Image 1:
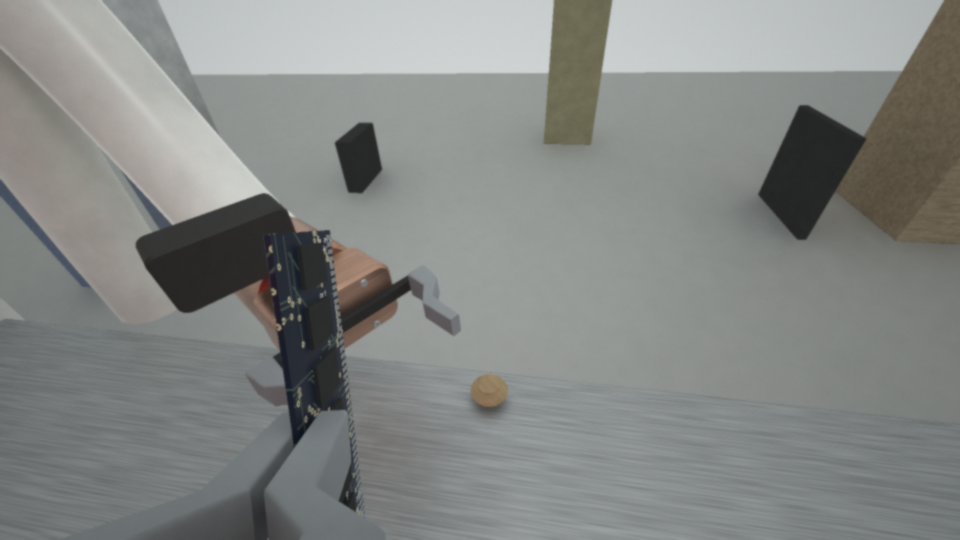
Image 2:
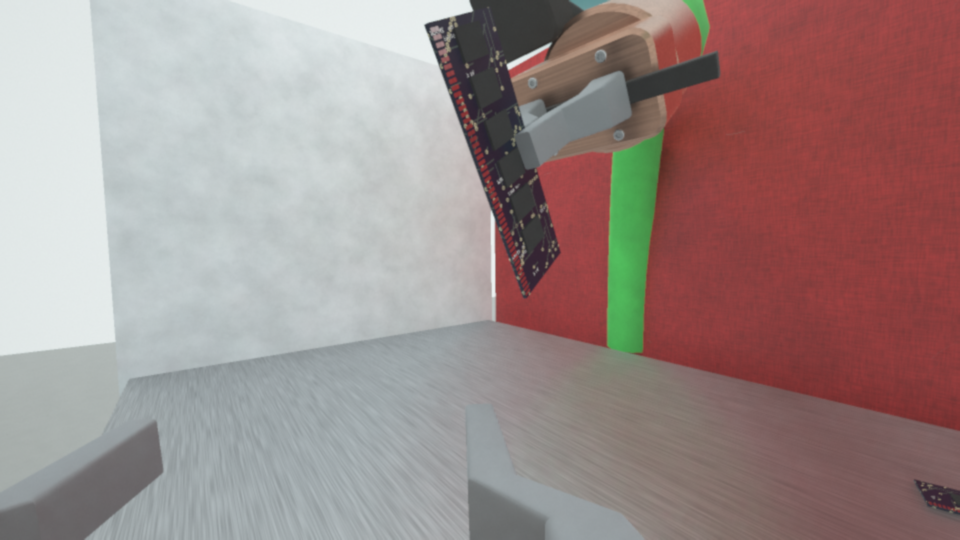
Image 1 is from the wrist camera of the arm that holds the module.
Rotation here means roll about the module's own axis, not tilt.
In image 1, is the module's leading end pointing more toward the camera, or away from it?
away
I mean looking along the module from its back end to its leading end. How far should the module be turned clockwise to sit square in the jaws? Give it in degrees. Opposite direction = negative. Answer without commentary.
2.9
